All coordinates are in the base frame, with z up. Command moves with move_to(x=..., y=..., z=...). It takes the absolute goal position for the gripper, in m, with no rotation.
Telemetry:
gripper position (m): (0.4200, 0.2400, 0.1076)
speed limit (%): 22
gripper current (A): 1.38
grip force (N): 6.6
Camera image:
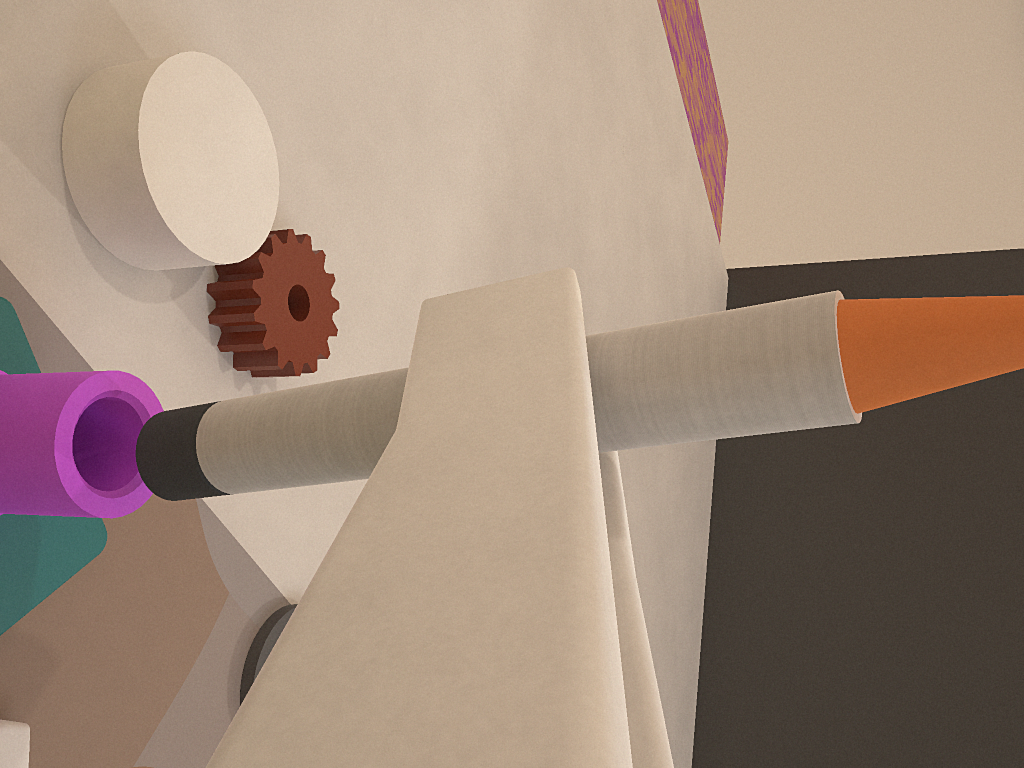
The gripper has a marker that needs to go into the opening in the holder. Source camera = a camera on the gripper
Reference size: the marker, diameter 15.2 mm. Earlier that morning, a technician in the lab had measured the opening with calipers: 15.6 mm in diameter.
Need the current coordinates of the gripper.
(0.4200, 0.2400, 0.1076)
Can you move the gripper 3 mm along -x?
move_to(x=0.4170, y=0.2400, z=0.1076)
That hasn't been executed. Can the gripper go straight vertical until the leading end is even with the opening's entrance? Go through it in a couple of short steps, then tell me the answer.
Now at (0.4200, 0.2400, 0.1076)
Move by (0.0000, 0.0000, -0.0064)
x: 0.4200 + 0.0000 = 0.4200
y: 0.2400 + 0.0000 = 0.2400
z: 0.1076 - 0.0064 = 0.1012
Answer: move_to(x=0.4200, y=0.2400, z=0.1012)
